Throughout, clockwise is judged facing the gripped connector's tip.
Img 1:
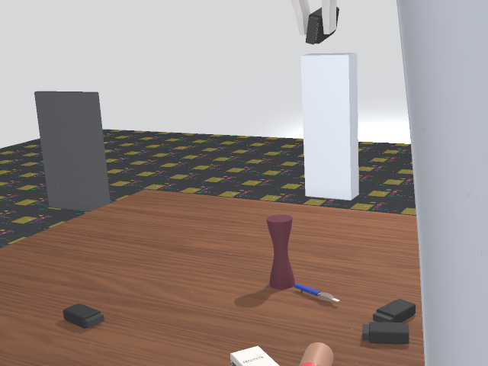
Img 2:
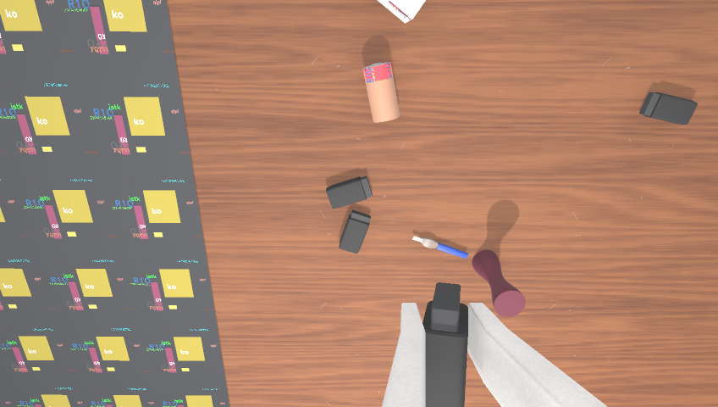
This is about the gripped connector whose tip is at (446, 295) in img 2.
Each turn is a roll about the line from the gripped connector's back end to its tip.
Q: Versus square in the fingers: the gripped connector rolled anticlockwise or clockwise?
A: Clockwise
